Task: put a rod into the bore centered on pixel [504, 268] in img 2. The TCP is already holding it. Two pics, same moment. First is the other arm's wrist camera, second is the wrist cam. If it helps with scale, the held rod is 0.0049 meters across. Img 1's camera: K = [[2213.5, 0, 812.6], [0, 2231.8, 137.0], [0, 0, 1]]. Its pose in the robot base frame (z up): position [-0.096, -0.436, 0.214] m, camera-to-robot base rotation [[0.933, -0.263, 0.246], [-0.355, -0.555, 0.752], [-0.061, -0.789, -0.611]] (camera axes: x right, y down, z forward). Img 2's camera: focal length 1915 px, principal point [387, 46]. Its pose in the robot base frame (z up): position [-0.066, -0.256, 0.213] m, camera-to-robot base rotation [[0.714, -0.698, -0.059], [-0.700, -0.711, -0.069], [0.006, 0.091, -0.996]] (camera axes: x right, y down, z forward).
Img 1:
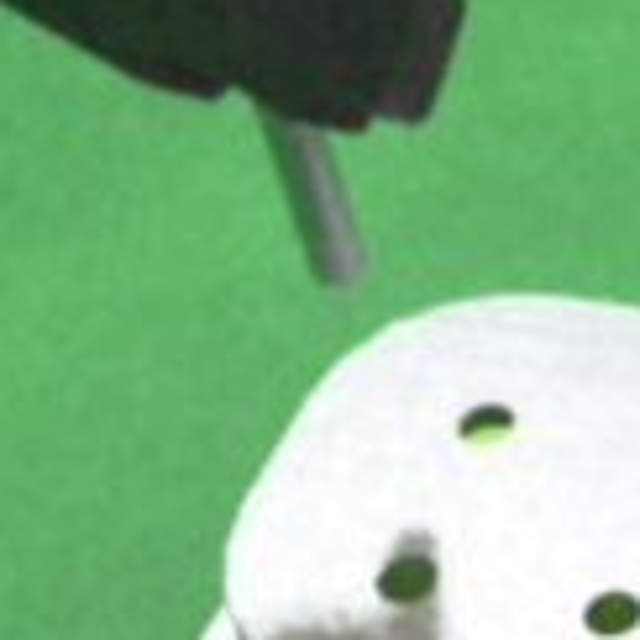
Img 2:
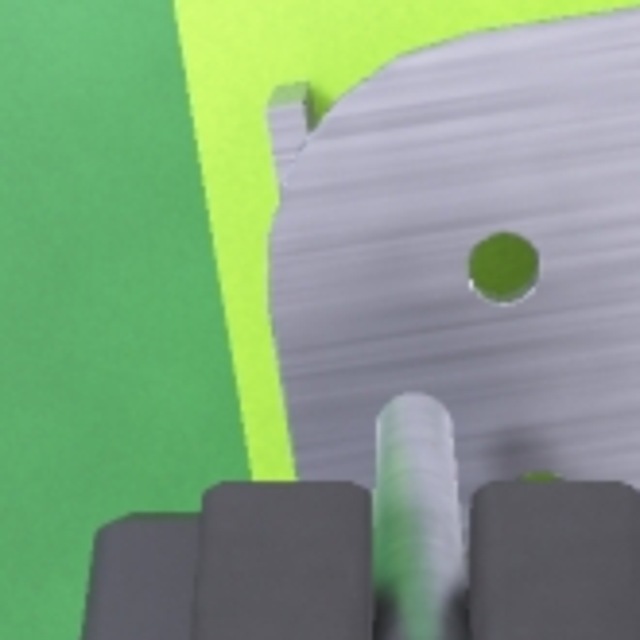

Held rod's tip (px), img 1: [339, 266]
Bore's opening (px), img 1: [486, 423]
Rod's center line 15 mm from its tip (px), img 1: [295, 135]
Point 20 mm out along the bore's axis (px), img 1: [451, 259]
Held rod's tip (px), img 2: [414, 429]
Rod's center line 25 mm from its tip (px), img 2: [420, 602]
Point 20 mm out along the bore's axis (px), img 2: [524, 330]
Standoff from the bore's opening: 0.0220 m
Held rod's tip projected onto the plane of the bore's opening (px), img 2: [408, 346]
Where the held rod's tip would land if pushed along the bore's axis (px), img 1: [385, 448]
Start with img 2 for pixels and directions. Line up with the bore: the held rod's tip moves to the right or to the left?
Right
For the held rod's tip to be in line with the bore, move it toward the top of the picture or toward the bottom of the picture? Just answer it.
Up
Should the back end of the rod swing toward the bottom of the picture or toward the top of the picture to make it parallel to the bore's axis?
Up
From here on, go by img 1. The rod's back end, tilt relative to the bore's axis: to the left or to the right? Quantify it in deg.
Left, 3°
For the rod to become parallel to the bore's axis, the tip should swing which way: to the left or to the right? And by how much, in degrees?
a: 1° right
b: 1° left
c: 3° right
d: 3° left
d
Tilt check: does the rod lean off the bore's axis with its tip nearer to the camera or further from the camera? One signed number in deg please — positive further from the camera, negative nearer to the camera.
3
